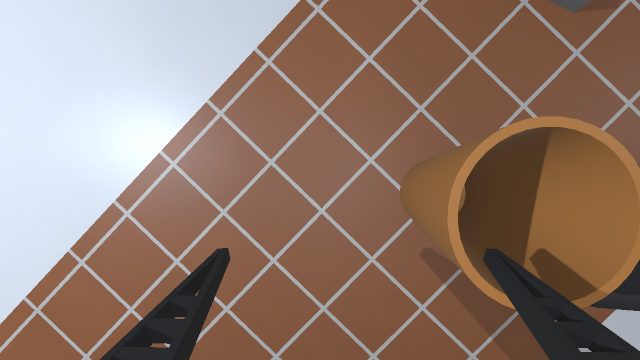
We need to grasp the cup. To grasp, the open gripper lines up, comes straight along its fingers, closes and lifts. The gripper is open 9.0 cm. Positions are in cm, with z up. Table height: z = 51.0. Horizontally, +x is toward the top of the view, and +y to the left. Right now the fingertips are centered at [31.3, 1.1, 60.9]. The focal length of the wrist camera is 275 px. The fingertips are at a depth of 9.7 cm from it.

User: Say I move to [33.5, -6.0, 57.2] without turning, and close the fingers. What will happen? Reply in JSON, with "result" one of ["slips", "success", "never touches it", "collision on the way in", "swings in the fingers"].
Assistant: {"result": "success"}
